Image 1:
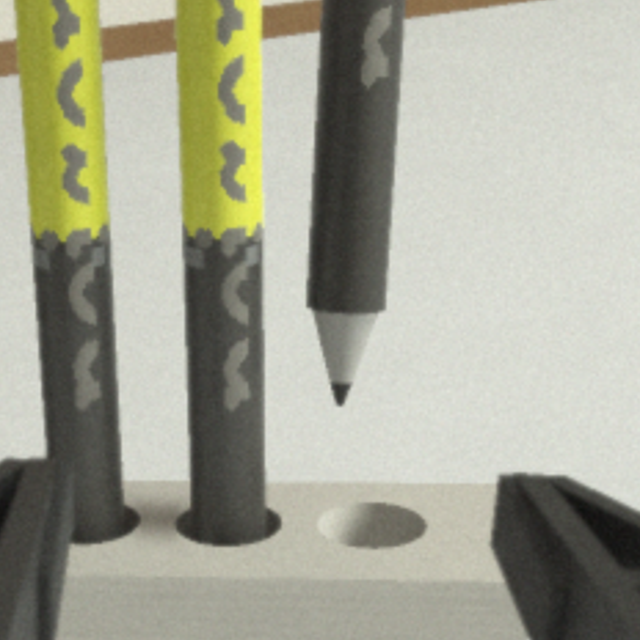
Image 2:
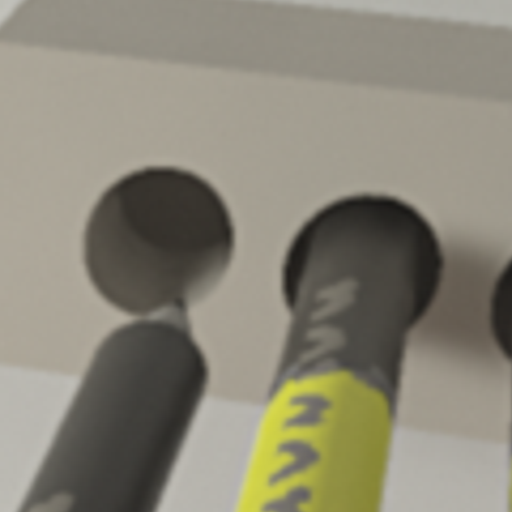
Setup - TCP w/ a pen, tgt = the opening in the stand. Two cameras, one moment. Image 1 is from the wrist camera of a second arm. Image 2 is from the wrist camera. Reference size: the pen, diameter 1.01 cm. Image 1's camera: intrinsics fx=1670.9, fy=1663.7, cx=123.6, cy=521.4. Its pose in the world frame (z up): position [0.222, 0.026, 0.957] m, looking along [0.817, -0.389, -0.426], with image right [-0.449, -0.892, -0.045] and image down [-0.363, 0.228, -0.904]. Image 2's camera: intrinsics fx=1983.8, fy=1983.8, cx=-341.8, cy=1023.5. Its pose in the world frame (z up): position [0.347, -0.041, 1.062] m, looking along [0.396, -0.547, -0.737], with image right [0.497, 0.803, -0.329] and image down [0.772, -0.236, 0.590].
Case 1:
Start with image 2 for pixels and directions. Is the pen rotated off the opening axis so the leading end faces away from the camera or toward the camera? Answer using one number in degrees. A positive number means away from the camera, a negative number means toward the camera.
-10

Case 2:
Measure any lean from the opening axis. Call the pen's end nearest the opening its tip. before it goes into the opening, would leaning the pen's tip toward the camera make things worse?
yes

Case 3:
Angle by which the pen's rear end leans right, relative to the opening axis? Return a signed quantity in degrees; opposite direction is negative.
0

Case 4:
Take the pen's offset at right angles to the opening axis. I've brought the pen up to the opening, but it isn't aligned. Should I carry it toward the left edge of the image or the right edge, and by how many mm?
The left edge, 4 mm

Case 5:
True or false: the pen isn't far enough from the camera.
True
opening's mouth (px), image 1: (372, 524)
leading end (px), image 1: (339, 405)
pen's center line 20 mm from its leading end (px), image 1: (348, 249)
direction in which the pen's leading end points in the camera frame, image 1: [-0.02, 0.96, 0.28]
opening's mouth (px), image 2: (157, 244)
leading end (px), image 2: (180, 304)
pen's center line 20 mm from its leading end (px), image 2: (129, 418)
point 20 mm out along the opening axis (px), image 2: (125, 311)
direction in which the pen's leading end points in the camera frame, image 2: [0.37, -0.70, 0.61]
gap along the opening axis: 17 mm
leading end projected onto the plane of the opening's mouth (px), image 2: (204, 246)
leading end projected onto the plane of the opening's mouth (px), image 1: (338, 525)
